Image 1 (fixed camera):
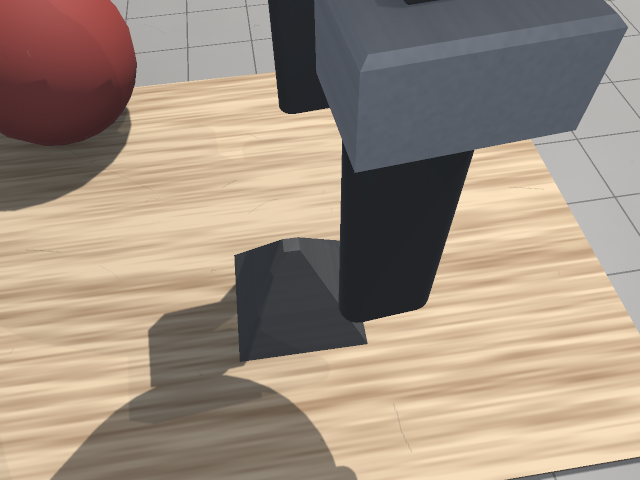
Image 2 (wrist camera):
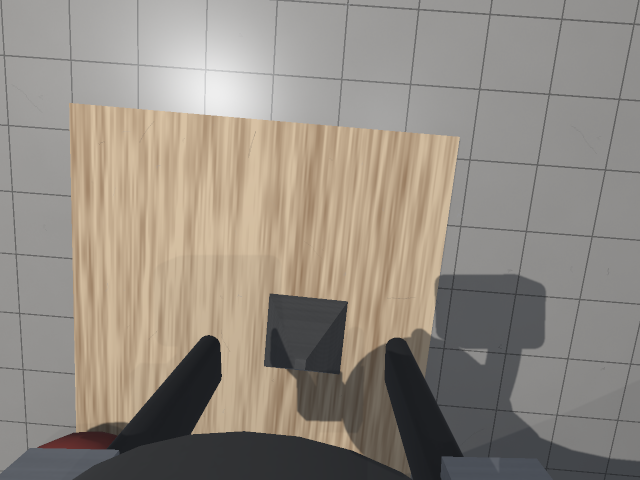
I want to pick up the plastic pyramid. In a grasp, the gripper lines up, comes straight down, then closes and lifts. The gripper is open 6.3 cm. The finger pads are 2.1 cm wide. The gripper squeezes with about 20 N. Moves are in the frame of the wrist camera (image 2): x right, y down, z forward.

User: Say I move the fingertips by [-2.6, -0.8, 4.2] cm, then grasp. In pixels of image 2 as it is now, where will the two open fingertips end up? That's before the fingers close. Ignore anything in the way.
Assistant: [194, 315] and [317, 316]

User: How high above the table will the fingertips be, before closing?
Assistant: 1.7 cm

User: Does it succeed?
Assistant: No
